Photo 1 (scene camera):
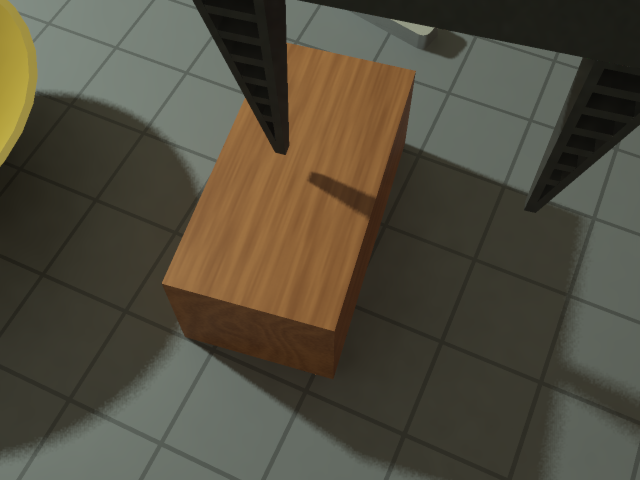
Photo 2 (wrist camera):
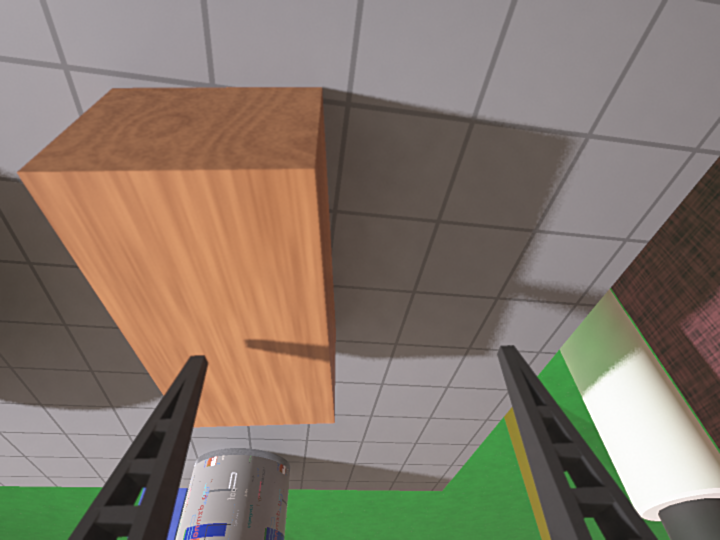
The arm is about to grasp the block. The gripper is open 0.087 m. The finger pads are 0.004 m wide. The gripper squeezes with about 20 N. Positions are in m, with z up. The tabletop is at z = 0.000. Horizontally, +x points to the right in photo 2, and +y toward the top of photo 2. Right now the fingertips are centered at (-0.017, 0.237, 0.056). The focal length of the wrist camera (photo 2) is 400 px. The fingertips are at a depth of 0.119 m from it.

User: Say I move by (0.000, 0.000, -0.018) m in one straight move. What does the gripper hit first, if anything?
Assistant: The block

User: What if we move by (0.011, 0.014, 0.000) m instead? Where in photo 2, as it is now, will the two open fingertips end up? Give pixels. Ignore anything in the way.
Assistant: (233, 329) and (549, 320)

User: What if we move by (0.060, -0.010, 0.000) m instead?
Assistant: (407, 371) and (677, 362)
